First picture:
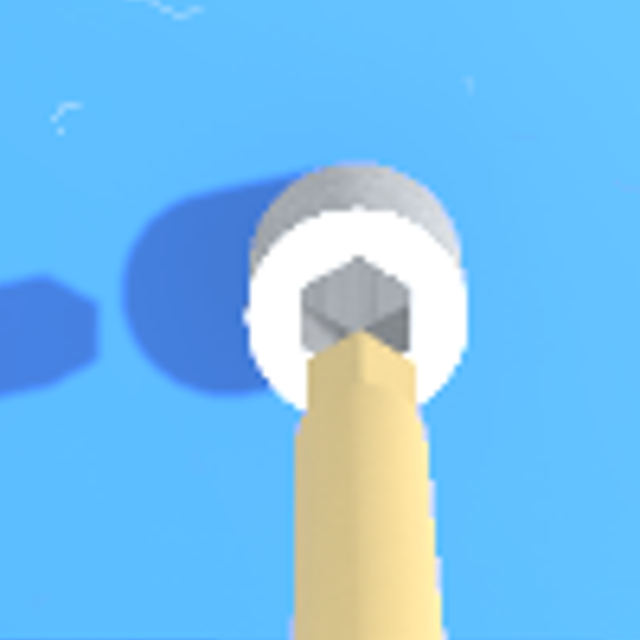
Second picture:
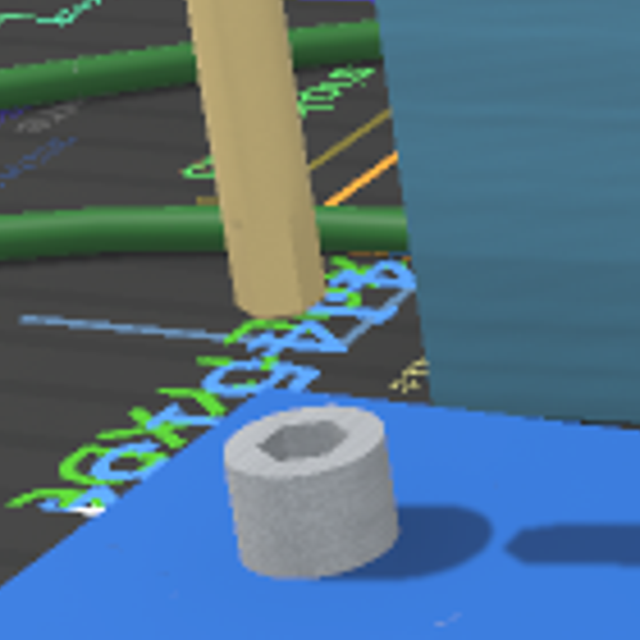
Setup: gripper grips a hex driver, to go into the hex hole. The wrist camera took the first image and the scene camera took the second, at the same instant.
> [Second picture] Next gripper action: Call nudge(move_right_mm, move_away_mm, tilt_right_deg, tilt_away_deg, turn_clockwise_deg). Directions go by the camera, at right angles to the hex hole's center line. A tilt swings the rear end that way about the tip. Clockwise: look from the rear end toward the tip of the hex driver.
nudge(0.0, 0.1, 0, 0, 0)
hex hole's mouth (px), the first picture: [357, 318]
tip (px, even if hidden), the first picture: [358, 389]
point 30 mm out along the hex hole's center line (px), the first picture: [363, 483]
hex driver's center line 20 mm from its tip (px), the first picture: [363, 507]
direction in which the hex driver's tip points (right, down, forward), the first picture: [-0.02, -0.52, 0.85]
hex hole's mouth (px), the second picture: [304, 440]
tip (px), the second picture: [282, 305]
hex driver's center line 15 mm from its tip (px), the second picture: [259, 155]
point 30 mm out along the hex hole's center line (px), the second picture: [257, 145]
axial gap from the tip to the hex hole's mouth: 1.41 cm
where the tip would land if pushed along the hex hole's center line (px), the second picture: [304, 441]
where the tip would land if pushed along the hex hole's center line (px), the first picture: [356, 316]
